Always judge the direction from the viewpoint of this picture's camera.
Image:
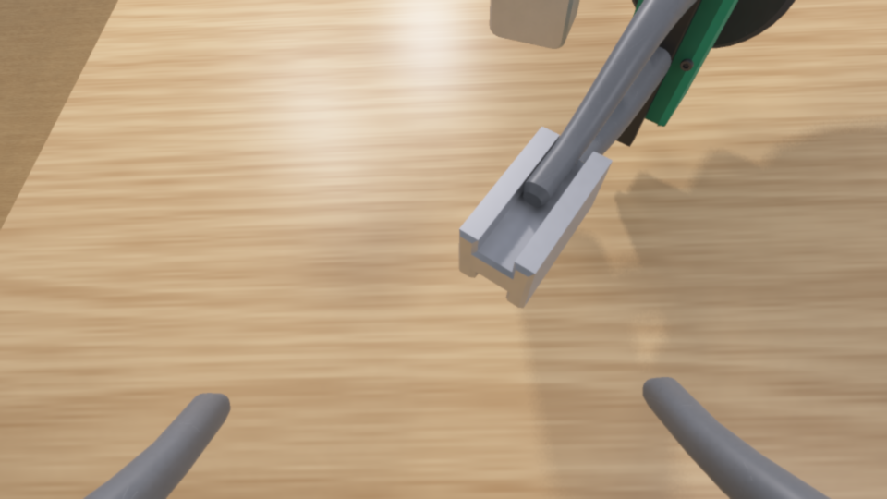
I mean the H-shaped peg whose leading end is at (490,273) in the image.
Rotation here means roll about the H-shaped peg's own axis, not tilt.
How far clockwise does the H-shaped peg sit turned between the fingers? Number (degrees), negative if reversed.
0
